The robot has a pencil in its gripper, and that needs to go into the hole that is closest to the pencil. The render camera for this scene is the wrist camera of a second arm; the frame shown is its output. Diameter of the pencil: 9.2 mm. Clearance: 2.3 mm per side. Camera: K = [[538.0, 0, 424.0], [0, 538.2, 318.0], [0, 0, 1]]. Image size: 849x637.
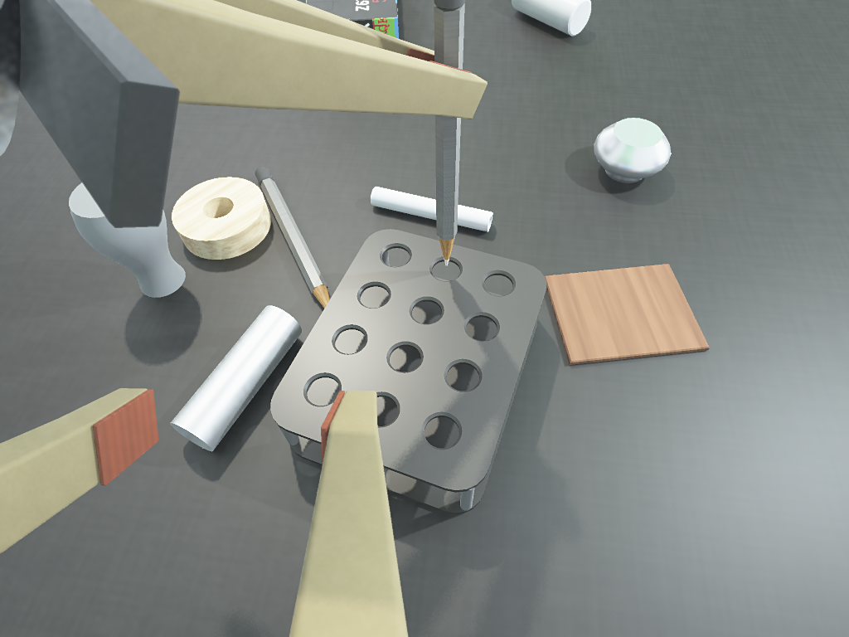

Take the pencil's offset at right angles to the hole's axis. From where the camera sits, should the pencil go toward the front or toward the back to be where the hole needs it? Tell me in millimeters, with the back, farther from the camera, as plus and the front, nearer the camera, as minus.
+1.3 mm
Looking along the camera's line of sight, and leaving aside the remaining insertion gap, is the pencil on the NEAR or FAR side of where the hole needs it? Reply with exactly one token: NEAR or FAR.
NEAR
